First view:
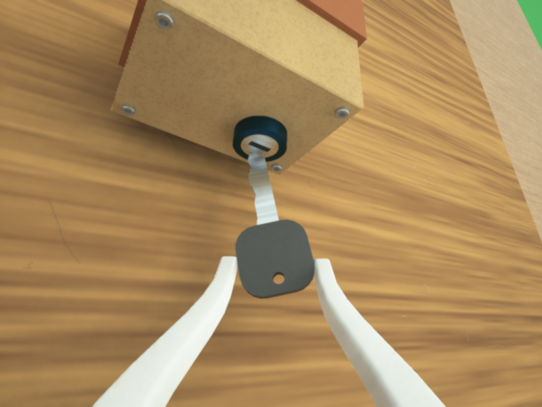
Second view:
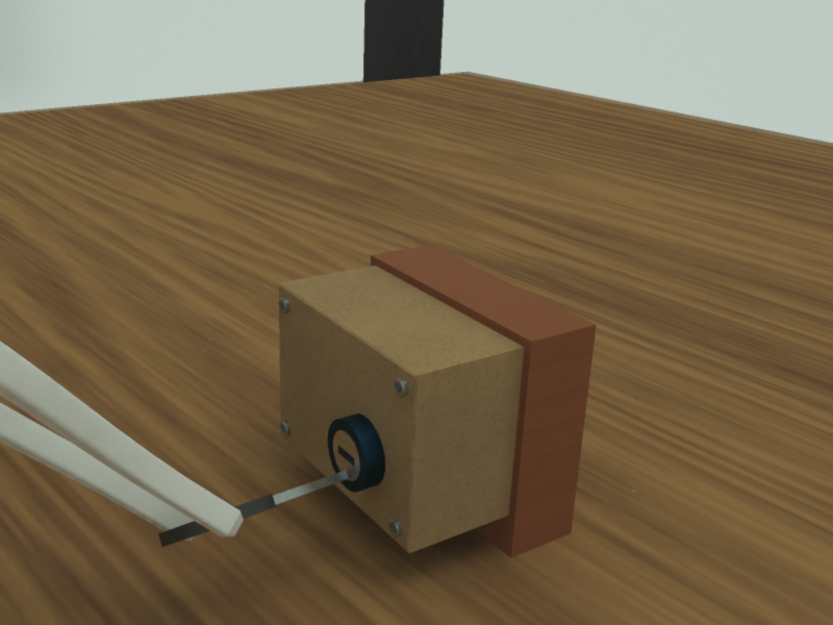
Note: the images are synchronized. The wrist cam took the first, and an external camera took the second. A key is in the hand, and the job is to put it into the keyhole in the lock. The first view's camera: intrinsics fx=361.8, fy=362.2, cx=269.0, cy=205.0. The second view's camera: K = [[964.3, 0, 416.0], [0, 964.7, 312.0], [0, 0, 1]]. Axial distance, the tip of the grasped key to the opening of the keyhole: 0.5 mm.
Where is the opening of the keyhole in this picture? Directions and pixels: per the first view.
(259, 146)

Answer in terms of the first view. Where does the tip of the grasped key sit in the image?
(253, 155)

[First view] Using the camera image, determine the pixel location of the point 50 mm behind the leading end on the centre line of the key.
(278, 276)

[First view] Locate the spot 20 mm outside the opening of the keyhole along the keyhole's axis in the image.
(256, 191)

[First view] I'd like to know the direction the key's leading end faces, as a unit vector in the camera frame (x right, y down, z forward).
[-0.19, -0.87, 0.45]

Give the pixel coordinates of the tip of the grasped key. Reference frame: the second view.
(345, 474)

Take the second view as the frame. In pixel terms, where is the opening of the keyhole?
(346, 455)

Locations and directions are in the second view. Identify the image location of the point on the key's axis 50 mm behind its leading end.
(195, 528)

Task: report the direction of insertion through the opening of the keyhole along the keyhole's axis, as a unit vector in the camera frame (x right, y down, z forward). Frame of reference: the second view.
[0.82, -0.18, 0.54]

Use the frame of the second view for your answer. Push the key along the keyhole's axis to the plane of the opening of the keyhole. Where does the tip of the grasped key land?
(346, 474)

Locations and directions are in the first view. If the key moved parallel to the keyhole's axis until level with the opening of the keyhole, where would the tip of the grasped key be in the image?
(253, 154)

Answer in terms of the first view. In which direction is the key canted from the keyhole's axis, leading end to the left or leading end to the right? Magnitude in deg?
left, 13°

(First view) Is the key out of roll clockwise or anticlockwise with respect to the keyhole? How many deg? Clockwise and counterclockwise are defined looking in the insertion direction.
anticlockwise, 37°

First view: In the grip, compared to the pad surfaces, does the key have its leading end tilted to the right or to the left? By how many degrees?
left, 13°

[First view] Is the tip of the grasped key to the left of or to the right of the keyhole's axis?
left

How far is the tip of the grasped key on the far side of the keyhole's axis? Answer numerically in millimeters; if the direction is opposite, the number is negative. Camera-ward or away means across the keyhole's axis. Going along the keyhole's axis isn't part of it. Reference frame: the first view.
5

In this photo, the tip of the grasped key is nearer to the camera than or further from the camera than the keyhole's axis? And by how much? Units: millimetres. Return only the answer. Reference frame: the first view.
further, 5 mm

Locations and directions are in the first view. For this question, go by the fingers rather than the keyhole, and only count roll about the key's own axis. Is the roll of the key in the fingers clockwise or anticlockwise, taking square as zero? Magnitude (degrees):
anticlockwise, 4°
